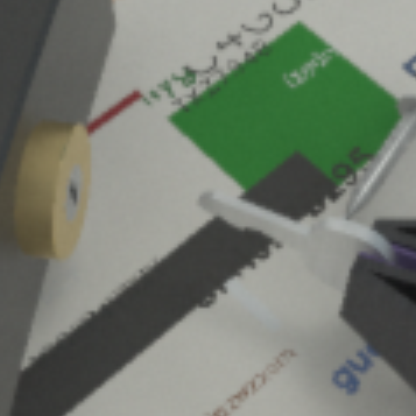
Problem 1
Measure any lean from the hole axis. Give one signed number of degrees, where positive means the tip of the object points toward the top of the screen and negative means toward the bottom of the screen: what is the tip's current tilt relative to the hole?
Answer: 14
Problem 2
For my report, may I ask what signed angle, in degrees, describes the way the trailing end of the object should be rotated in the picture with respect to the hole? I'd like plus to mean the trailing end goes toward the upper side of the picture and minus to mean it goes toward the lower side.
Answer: +14°
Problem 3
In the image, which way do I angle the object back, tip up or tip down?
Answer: Tip down
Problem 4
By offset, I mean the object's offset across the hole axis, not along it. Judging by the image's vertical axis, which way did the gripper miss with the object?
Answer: Up
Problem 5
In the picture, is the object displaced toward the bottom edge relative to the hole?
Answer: No
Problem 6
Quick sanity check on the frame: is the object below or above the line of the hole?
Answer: Above
